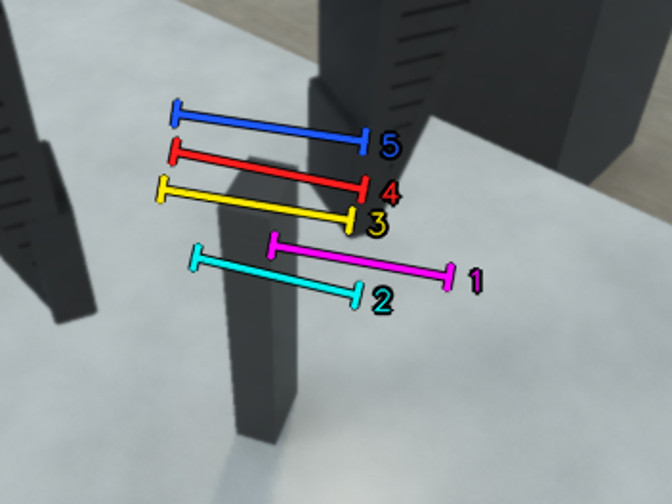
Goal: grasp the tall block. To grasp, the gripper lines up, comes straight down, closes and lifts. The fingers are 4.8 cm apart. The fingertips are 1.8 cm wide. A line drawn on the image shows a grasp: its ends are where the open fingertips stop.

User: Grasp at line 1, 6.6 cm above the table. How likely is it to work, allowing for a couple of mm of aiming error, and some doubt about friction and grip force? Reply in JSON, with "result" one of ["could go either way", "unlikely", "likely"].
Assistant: {"result": "unlikely"}
